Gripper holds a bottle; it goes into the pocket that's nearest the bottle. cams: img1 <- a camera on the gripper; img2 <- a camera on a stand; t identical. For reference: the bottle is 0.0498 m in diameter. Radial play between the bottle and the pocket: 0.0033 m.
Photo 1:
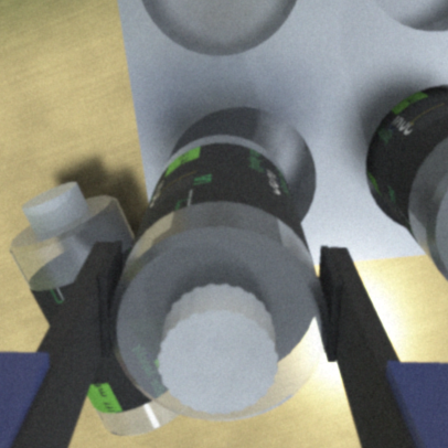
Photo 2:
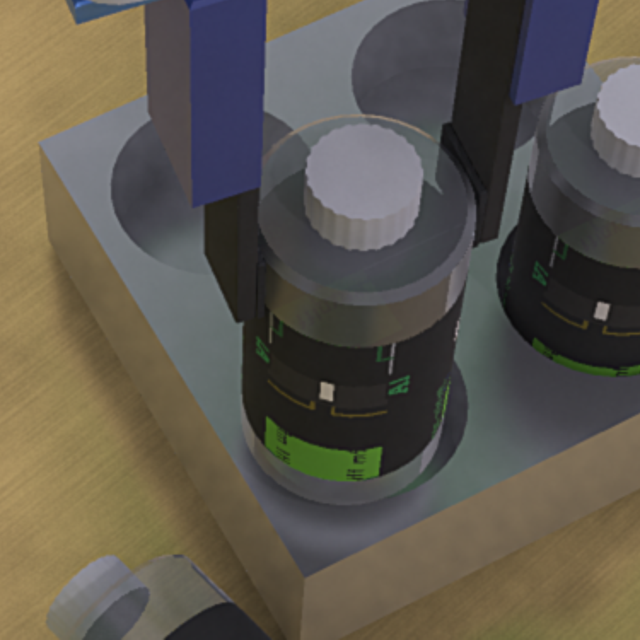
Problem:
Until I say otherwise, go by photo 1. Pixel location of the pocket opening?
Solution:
(240, 182)

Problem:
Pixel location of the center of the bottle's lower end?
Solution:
(222, 200)

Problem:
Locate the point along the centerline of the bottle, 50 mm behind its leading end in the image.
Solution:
(221, 252)

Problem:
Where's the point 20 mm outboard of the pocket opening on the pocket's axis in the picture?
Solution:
(241, 198)

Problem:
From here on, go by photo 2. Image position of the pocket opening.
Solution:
(355, 401)

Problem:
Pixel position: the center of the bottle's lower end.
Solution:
(340, 419)

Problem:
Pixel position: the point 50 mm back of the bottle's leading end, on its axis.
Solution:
(350, 316)

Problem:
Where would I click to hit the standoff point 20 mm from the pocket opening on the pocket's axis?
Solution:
(360, 361)

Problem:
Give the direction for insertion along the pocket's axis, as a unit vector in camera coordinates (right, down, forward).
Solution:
[0.04, 0.55, 0.84]

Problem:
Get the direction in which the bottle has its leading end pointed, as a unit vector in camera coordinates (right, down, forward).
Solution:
[0.04, 0.55, 0.84]

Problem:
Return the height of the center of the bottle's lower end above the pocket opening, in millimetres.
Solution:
4.5 mm

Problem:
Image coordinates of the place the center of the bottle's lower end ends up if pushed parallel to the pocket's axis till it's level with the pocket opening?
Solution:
(340, 427)

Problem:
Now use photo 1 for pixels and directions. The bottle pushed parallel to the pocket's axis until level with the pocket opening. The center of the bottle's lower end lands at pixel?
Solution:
(222, 196)

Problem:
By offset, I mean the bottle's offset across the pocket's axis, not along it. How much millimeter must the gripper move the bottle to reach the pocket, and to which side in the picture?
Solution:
6.9 mm to the right

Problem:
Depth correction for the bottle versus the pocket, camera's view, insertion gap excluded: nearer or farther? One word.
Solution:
nearer

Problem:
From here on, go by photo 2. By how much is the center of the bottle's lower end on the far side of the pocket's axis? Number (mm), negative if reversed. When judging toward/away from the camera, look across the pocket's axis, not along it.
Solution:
-8.1
